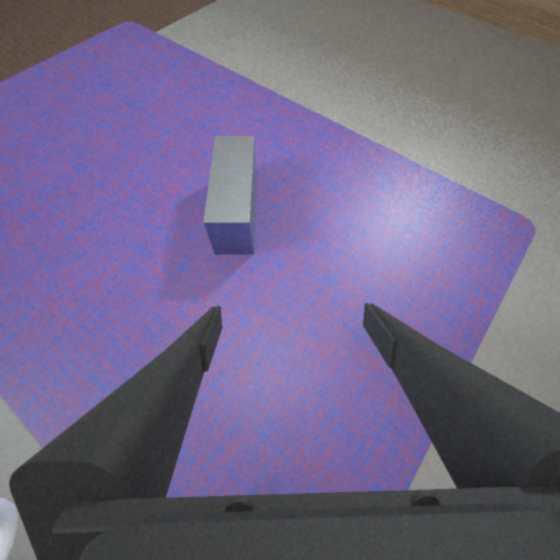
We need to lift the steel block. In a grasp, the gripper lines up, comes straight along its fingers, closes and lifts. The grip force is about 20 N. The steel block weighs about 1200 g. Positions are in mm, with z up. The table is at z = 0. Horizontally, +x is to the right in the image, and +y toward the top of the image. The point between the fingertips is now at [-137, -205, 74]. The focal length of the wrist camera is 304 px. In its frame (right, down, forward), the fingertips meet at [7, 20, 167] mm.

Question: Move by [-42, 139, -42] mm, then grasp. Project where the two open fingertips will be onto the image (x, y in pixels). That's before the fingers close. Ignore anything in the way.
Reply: [195, 182] and [284, 181]

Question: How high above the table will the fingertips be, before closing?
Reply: 33 mm

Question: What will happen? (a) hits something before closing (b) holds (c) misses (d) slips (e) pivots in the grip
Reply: b
